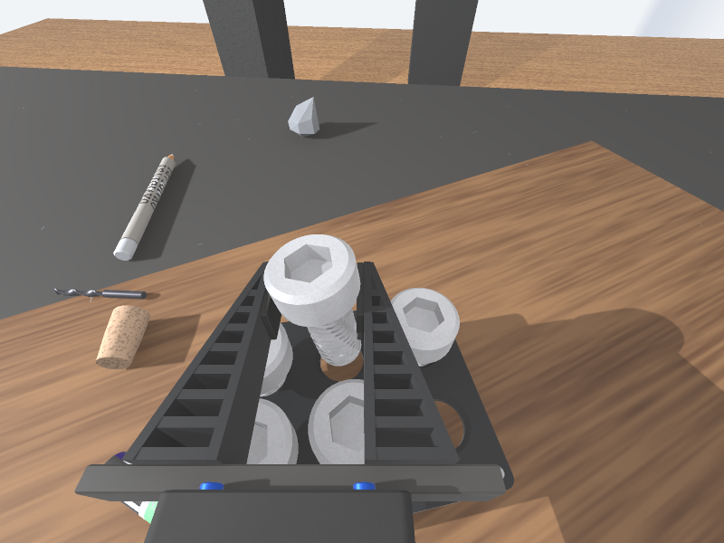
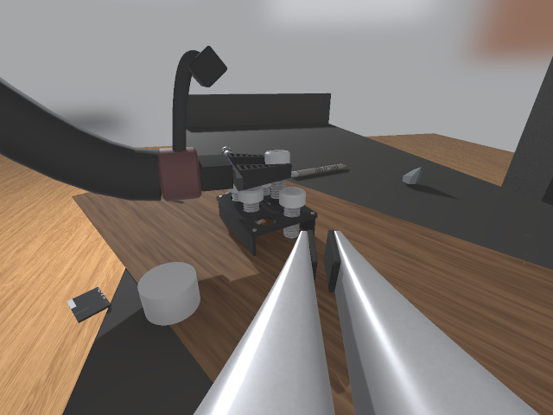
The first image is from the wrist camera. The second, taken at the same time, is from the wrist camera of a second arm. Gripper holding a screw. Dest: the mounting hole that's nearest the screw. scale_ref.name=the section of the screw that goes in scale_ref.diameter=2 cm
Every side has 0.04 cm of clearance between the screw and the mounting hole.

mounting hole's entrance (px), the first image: [341, 358]
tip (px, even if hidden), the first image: [340, 347]
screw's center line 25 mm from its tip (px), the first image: [329, 317]
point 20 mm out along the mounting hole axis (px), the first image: [339, 337]
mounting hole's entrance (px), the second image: [276, 201]
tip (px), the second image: [278, 196]
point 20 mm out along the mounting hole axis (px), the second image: [276, 187]
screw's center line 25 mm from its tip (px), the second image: [277, 178]
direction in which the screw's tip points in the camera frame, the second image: [0.02, 0.95, 0.31]
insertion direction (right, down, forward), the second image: [0.00, 0.90, 0.43]
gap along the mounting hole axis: 6 mm
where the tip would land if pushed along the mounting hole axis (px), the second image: [278, 201]
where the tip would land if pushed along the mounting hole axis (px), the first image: [341, 353]

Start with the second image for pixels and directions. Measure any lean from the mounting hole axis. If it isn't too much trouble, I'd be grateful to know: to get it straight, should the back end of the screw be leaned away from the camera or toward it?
Toward

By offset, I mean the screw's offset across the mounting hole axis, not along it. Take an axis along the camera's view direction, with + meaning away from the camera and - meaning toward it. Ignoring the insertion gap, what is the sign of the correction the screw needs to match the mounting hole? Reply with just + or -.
-

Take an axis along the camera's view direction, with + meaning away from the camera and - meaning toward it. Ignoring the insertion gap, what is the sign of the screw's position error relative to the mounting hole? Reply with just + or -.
+

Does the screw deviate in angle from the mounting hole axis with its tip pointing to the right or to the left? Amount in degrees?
1.5° right

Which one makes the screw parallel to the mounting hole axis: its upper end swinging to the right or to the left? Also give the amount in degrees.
1.5° right
